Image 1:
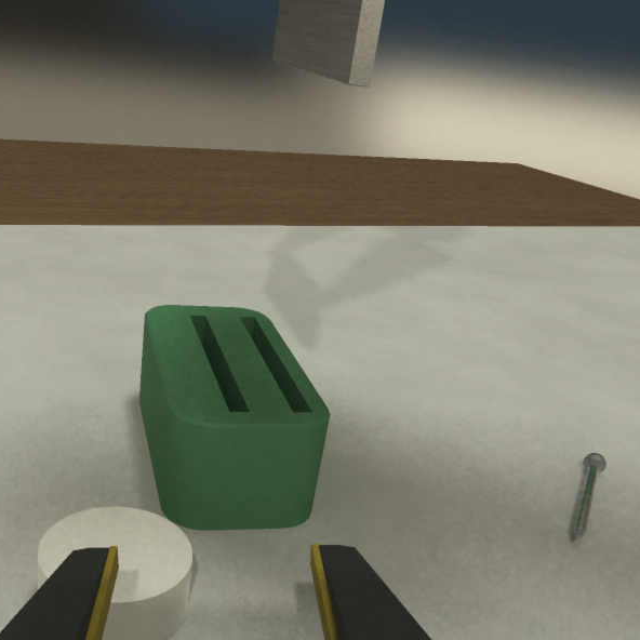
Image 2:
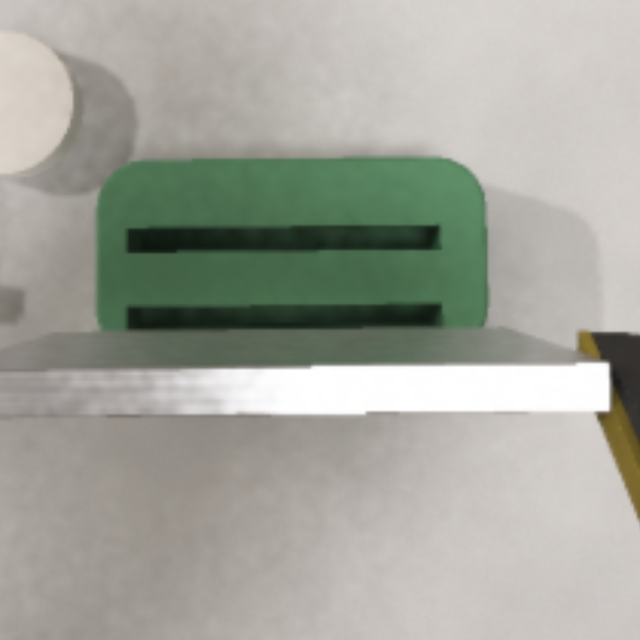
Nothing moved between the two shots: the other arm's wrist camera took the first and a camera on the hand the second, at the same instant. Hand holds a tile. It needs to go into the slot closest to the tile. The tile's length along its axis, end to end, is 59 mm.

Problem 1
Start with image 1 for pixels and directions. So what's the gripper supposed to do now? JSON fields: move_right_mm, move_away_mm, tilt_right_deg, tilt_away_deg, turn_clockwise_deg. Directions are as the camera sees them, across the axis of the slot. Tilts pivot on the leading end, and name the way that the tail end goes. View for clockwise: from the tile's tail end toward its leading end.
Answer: {"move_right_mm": 0.0, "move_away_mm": 0.0, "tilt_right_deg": 0, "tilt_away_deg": 0, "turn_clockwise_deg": 0}
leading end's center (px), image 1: (313, 71)
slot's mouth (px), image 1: (271, 358)
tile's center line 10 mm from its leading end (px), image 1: (320, 24)
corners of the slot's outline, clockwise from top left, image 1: (239, 316), (254, 317), (312, 412), (293, 412)
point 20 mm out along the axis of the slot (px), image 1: (281, 289)
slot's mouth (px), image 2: (284, 317)
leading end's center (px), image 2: (280, 345)
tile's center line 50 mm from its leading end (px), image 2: (273, 381)
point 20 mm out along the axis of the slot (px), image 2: (283, 323)
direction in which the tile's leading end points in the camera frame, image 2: [-0.01, 0.11, 0.99]
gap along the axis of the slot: 74 mm
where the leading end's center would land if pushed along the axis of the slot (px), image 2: (284, 317)
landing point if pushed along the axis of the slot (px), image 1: (271, 358)
